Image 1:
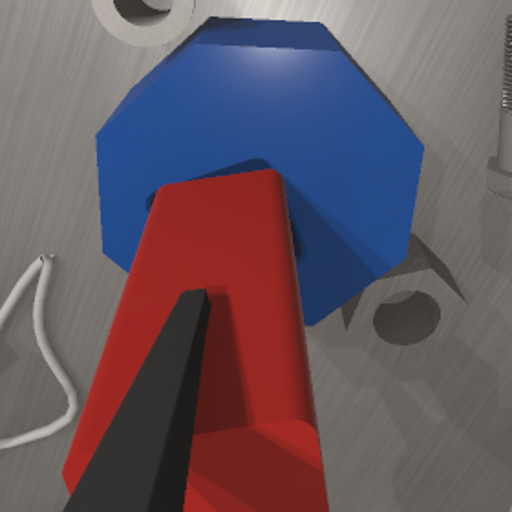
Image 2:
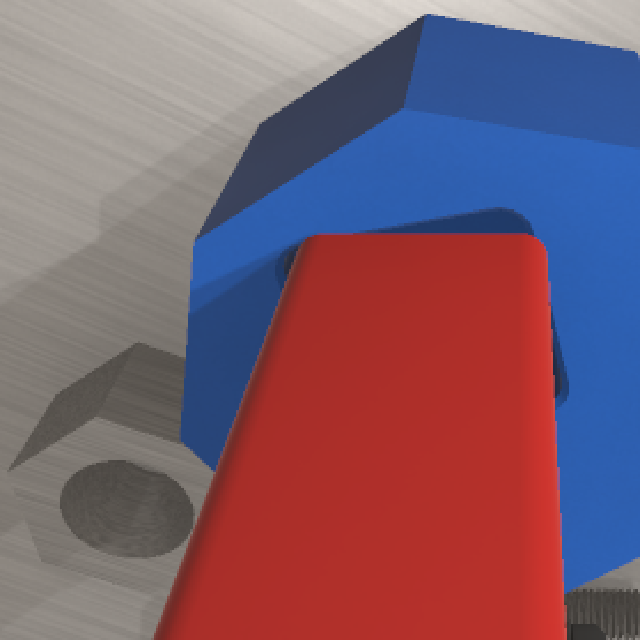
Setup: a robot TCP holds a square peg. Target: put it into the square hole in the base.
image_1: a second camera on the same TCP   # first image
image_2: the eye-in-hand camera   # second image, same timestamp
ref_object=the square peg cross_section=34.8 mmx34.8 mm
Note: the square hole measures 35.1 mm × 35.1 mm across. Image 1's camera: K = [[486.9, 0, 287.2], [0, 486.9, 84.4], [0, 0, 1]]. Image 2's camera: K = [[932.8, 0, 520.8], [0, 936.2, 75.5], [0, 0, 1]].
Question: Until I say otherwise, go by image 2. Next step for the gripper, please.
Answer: Turn the square peg 11° counterclockwise, as seen from its back end. Then push it straight in.
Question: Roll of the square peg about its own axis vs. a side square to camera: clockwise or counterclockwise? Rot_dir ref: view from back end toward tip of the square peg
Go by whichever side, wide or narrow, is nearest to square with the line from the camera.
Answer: counterclockwise
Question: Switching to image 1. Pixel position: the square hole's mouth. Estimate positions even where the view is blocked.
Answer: [228, 229]
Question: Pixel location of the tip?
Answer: [228, 231]
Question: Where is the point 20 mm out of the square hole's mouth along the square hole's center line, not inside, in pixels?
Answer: [223, 278]
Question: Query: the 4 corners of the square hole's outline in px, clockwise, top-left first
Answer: [144, 198], [266, 157], [306, 259], [193, 295]
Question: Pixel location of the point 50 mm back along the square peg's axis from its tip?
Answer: [217, 395]
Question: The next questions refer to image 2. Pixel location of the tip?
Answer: [426, 335]
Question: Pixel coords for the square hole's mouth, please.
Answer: [426, 332]
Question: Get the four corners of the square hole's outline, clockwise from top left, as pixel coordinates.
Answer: [274, 253], [521, 208], [567, 405], [342, 443]
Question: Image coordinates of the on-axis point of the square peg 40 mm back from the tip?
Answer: [392, 584]
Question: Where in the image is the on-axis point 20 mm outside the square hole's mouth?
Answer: [414, 435]
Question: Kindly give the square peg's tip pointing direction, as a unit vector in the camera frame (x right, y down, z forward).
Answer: [0.00, -0.40, 0.91]
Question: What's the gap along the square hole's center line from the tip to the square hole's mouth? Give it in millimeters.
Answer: 0.5 mm
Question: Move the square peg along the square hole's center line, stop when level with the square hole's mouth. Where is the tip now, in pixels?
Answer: [426, 332]
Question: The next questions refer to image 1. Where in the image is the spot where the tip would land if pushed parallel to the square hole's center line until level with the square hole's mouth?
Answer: [228, 229]
